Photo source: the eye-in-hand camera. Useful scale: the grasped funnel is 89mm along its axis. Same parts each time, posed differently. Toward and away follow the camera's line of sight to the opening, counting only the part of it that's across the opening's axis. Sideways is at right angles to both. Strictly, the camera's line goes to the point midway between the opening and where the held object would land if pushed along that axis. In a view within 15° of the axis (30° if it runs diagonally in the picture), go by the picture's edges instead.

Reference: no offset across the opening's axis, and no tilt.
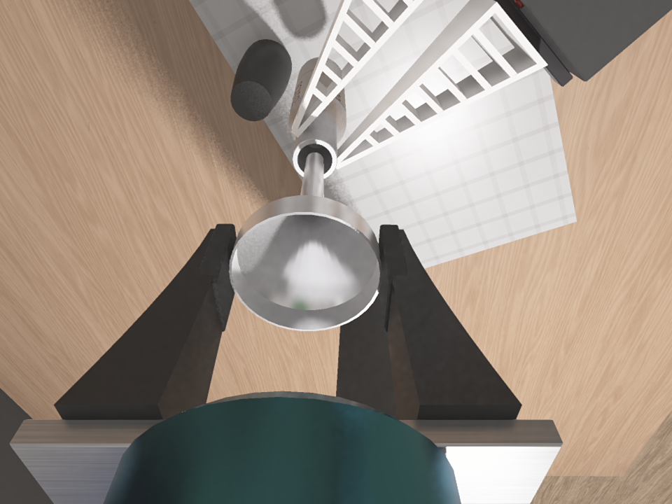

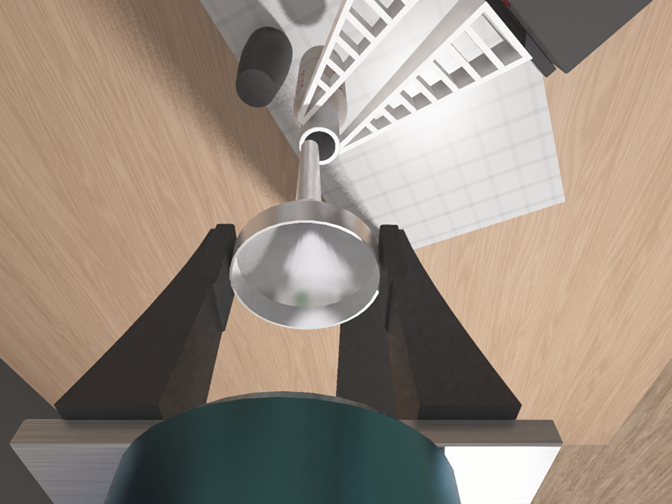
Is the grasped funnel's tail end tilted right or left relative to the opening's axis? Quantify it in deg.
Right, 1.0 degrees
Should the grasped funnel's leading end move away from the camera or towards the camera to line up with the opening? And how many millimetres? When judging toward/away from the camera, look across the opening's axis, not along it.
Away, 9 mm

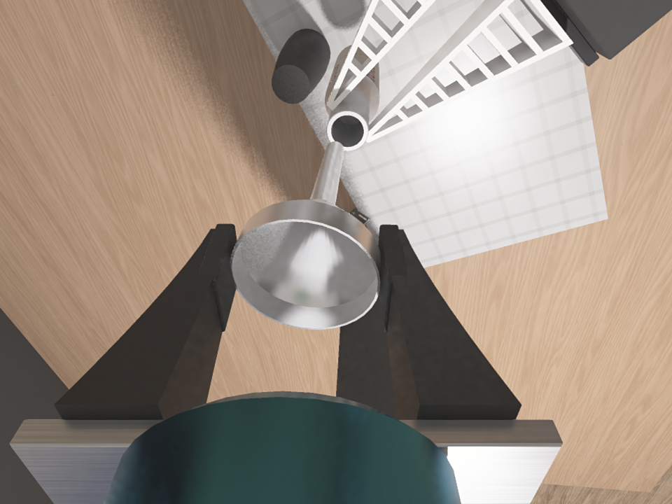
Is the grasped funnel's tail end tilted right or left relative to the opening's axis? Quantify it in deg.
Left, 1.2 degrees

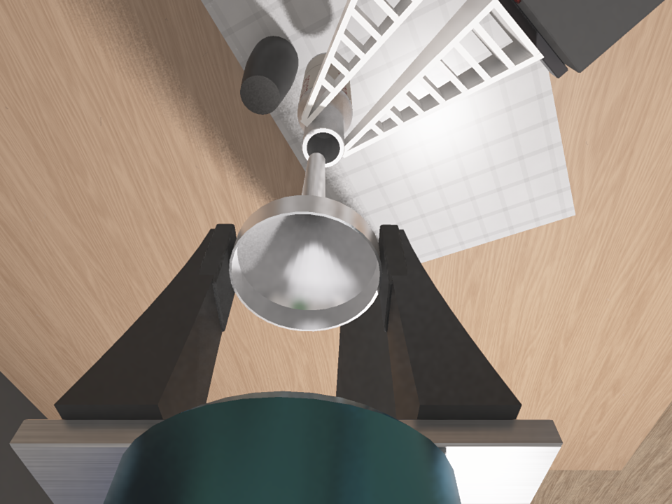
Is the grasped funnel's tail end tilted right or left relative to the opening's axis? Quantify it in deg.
Left, 0.3 degrees
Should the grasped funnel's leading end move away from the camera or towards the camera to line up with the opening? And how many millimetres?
0 mm

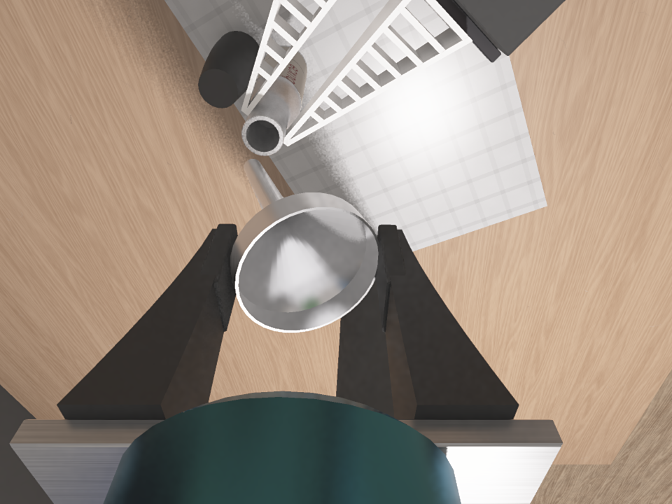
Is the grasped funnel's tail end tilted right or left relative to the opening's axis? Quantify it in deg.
Right, 18.7 degrees
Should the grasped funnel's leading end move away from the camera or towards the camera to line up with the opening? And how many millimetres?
Towards, 6 mm

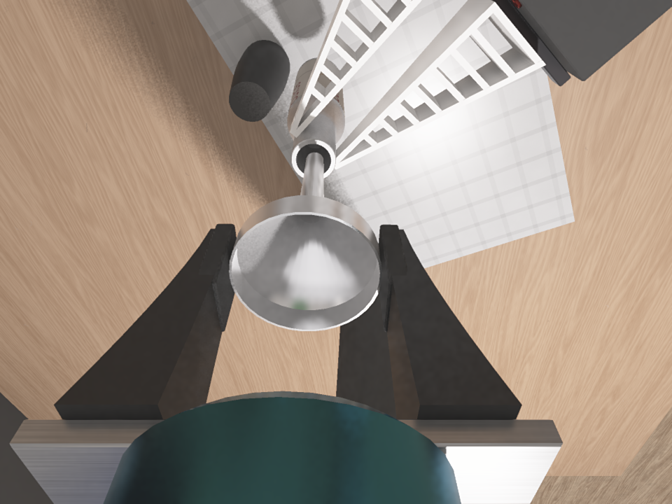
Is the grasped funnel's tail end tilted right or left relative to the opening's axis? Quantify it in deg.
Left, 0.3 degrees
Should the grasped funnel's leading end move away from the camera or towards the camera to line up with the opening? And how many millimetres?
0 mm

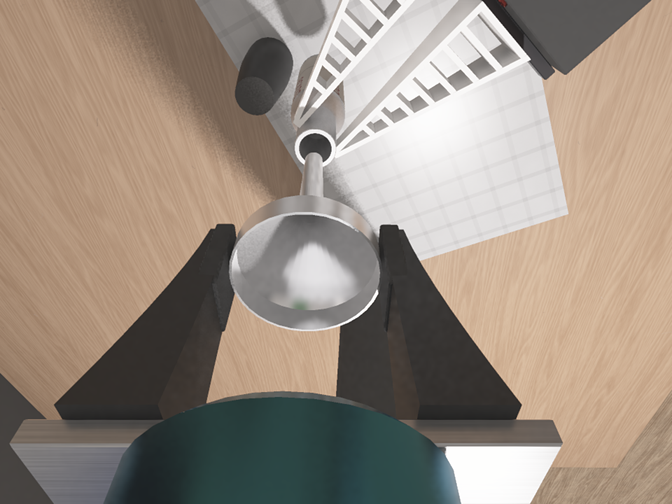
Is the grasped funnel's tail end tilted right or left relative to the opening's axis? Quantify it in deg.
Right, 0.3 degrees
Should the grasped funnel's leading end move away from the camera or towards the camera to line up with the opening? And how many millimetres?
Away, 2 mm

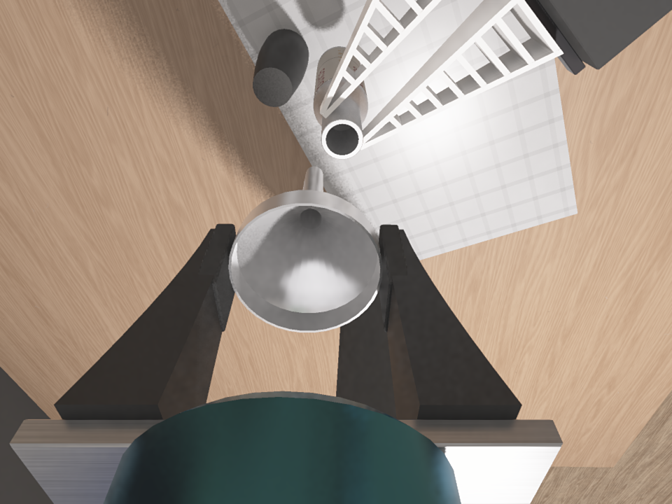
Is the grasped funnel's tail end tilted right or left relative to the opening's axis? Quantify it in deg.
Right, 0.2 degrees
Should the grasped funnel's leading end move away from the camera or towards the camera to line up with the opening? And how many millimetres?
Towards, 10 mm
